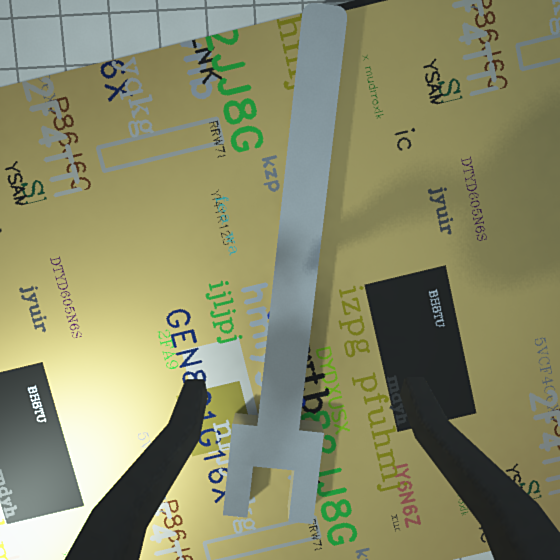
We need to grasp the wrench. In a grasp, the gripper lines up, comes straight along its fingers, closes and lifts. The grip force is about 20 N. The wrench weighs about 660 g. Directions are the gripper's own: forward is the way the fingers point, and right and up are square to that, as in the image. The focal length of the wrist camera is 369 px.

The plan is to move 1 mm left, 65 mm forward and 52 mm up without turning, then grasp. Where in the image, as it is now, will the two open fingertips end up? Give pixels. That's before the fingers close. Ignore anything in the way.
(214, 189) and (379, 188)

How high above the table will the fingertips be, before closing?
37 mm

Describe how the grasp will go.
The fingers miss it, and close on air.
